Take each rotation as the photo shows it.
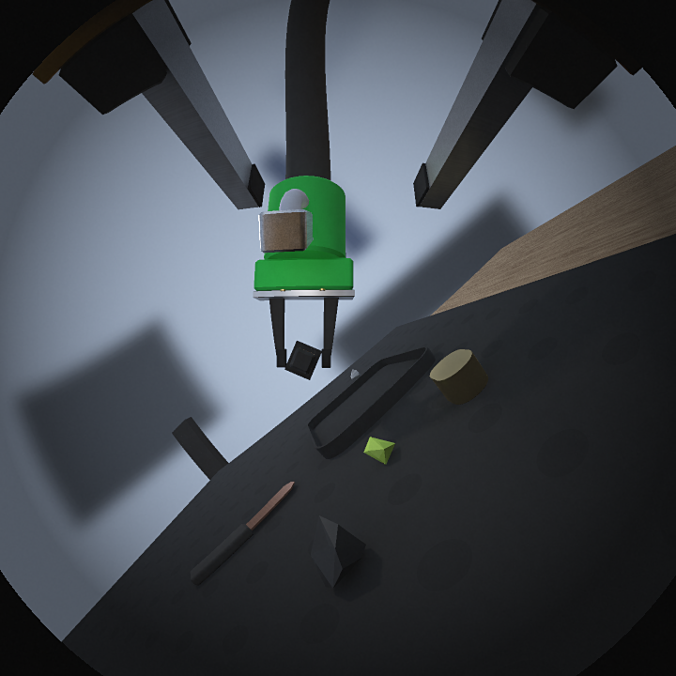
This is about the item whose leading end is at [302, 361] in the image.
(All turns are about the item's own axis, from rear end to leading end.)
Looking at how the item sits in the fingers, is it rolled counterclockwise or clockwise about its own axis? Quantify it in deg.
23.1° clockwise

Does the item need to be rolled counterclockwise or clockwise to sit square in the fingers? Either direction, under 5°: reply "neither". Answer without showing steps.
Counterclockwise
